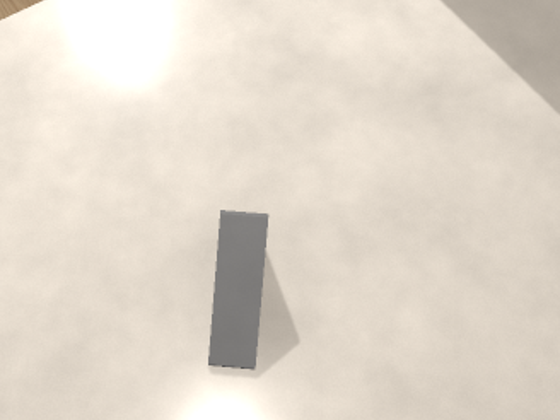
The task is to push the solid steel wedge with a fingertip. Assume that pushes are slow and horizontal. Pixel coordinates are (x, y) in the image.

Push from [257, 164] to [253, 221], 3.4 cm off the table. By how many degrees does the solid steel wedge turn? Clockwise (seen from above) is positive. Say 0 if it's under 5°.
0
